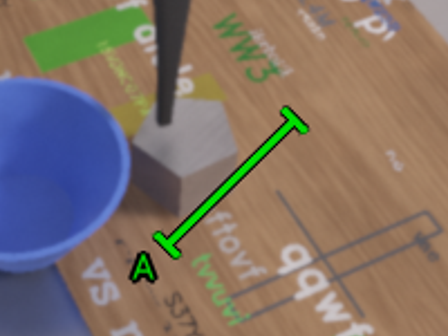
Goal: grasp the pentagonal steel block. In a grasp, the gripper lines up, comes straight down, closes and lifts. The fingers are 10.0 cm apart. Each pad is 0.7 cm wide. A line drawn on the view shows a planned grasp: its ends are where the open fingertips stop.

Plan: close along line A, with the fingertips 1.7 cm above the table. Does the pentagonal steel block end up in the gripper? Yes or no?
No
